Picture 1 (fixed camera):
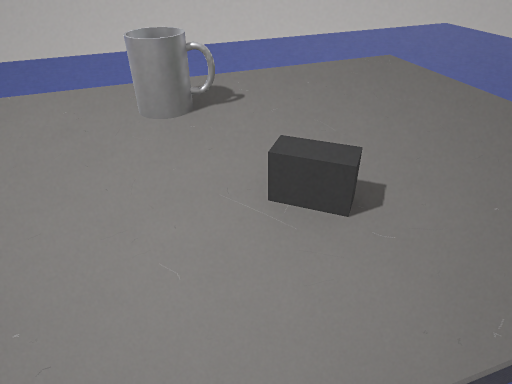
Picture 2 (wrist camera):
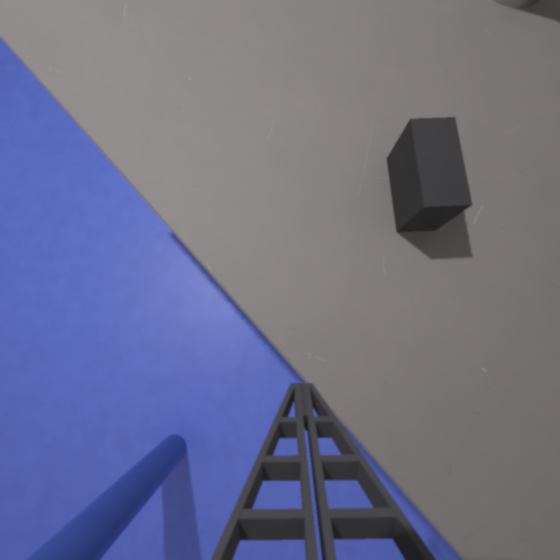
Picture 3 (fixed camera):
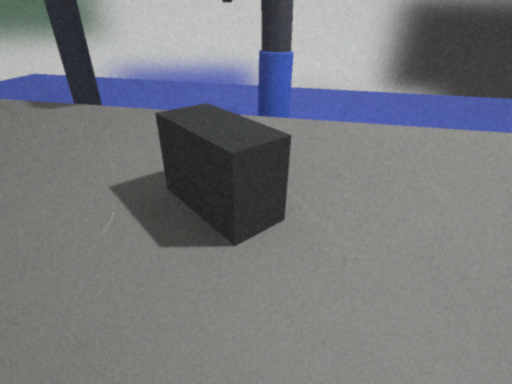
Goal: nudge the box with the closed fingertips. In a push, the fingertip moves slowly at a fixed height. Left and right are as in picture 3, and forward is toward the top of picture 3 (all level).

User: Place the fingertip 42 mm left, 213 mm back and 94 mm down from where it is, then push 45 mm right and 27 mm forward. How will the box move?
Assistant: It slides, and turns clockwise by about 40° (seen from above).
